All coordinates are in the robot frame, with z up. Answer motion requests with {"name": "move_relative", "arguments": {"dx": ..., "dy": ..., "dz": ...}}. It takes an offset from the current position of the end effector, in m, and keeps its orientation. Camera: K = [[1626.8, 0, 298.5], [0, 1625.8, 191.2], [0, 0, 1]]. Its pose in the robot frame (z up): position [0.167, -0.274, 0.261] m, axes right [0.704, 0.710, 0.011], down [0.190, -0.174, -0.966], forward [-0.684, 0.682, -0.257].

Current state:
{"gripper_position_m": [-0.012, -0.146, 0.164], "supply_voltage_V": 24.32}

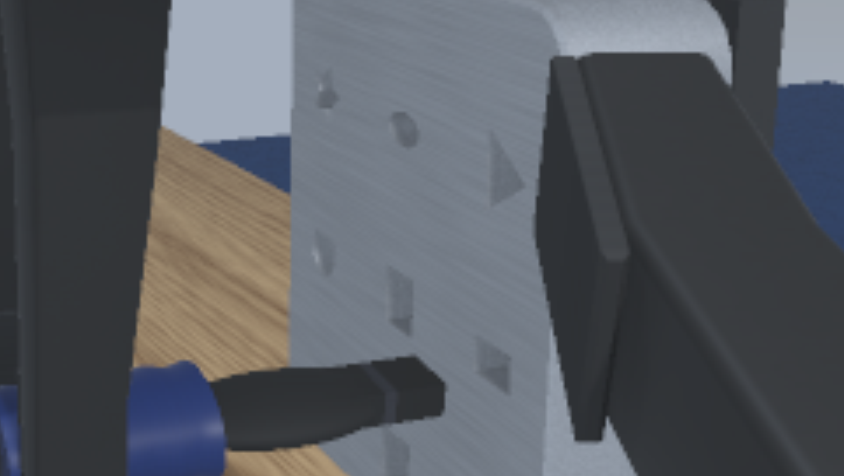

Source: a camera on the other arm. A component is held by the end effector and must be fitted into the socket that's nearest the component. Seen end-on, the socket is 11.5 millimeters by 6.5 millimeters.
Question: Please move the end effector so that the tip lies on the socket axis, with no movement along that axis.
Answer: {"name": "move_relative", "arguments": {"dx": 0.001, "dy": -0.001, "dz": 0.003}}
